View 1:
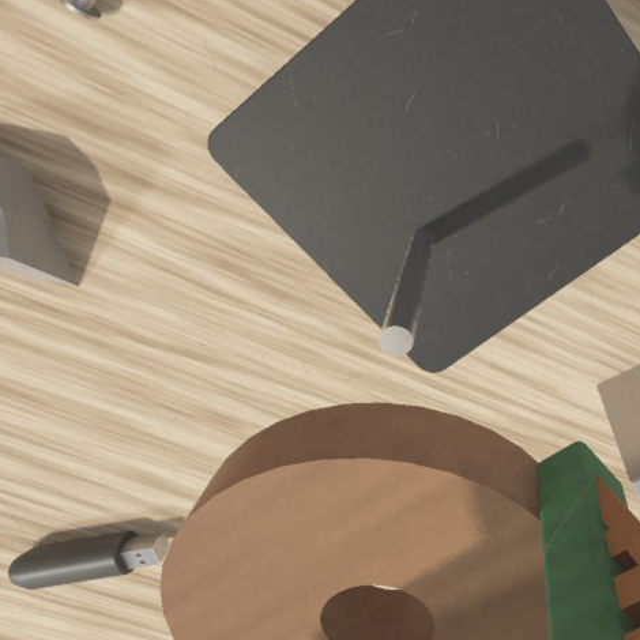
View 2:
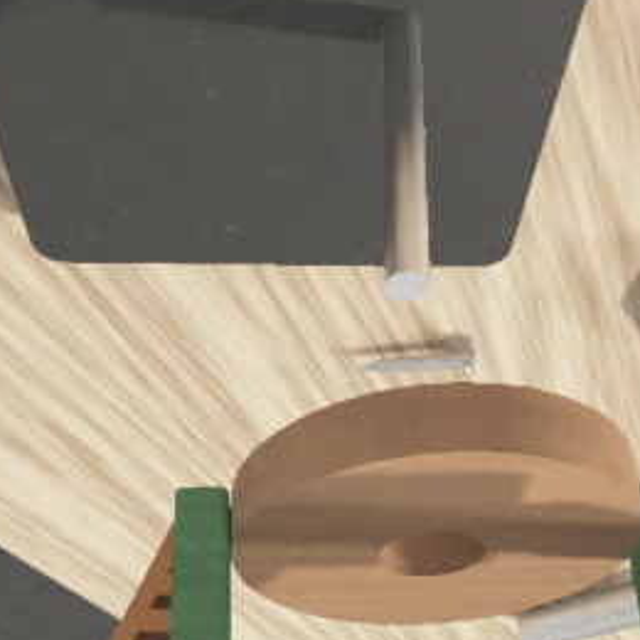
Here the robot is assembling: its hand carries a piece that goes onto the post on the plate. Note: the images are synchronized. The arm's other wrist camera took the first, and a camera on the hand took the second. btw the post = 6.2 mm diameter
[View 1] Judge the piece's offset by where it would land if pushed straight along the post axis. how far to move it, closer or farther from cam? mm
closer, 5.3 mm
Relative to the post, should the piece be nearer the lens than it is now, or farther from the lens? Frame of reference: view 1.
Nearer
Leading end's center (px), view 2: (425,493)
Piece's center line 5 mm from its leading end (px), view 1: (383,597)
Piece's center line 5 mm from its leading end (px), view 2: (429,532)
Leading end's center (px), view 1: (391,554)
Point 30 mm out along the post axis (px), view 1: (362,468)
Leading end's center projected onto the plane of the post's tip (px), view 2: (418,246)
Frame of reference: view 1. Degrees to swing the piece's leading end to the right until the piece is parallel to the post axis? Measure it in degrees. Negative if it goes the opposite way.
-2
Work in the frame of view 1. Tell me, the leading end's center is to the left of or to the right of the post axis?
Right
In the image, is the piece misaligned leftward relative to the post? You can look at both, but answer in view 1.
No
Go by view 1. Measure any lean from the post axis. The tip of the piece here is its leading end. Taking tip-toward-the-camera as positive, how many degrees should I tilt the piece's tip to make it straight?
-2 degrees
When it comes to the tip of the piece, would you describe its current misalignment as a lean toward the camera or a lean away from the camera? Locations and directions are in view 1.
Toward
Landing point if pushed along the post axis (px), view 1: (421,371)
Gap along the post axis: 37.0 mm
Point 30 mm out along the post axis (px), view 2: (411,474)
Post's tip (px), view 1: (395,341)
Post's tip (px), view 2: (407,286)
